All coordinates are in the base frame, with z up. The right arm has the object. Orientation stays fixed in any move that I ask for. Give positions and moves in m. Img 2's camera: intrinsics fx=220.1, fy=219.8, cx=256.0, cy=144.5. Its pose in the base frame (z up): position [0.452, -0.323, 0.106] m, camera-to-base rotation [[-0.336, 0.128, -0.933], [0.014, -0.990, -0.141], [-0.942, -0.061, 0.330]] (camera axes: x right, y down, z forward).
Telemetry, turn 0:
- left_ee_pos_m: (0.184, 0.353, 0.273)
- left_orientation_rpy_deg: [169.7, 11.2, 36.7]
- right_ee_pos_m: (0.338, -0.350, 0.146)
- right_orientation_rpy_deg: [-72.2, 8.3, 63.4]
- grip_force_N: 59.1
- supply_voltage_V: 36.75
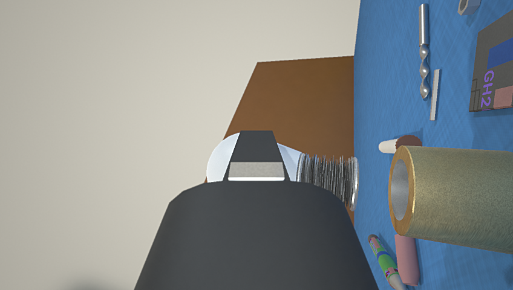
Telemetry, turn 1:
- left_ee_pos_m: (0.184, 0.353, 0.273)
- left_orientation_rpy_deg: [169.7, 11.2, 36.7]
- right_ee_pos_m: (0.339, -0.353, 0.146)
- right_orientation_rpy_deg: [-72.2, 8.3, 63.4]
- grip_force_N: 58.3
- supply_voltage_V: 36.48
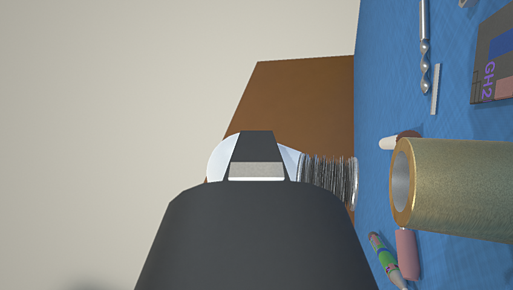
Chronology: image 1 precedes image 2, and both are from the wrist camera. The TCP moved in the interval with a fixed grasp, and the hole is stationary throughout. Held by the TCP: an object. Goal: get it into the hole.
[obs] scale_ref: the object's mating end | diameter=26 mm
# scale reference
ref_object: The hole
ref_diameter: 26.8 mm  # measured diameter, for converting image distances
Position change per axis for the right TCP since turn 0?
(0.001, -0.003, 0.000)
